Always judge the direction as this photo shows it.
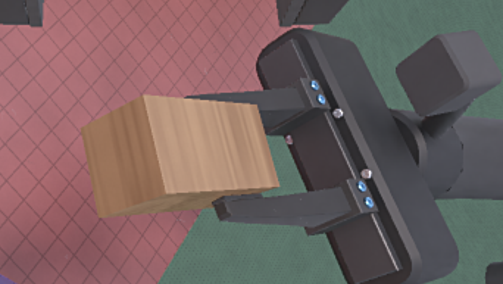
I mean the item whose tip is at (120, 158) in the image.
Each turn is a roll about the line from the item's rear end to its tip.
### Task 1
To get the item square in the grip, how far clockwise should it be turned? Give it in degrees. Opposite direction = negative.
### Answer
-8
